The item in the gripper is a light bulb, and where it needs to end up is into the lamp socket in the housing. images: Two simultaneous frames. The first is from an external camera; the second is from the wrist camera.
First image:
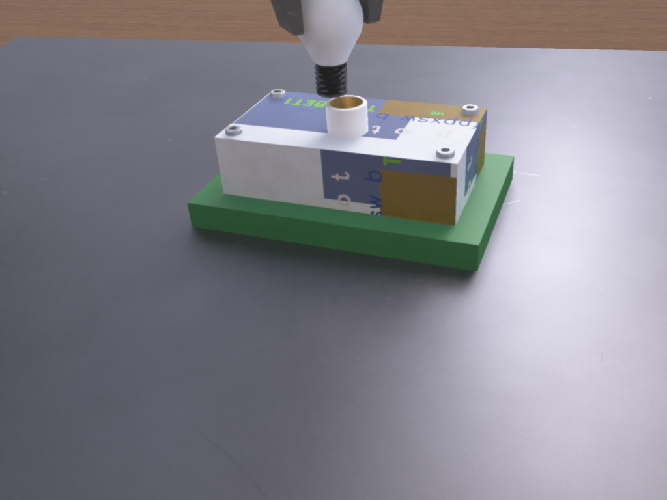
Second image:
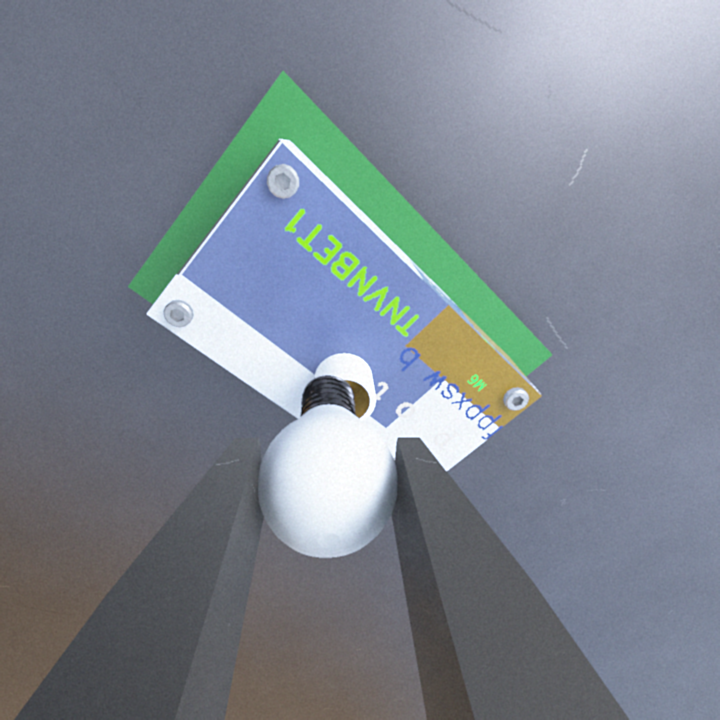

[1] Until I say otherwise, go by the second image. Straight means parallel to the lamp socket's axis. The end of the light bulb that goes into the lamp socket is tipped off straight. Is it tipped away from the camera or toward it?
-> toward
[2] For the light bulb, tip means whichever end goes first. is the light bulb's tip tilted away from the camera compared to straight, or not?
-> no
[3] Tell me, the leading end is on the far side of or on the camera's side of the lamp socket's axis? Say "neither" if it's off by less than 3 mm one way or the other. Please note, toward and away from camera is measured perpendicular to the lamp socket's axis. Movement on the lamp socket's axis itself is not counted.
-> camera's side
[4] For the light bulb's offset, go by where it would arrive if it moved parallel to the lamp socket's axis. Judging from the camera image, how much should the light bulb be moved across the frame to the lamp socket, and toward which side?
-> 3.9 mm toward the right
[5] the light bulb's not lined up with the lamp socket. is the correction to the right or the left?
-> to the right
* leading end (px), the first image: (331, 92)
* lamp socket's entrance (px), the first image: (346, 102)
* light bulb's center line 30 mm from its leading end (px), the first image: (328, 8)
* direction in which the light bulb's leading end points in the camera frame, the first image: [0.04, 0.83, 0.56]
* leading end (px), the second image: (327, 395)
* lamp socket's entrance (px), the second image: (344, 402)
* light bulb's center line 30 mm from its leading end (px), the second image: (328, 497)
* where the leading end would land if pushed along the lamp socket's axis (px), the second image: (328, 388)
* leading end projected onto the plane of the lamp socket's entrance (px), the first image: (332, 100)
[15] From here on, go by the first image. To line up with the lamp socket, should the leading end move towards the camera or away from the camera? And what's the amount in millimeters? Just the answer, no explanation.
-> towards, 2.3 mm
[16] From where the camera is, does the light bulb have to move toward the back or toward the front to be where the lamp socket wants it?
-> front
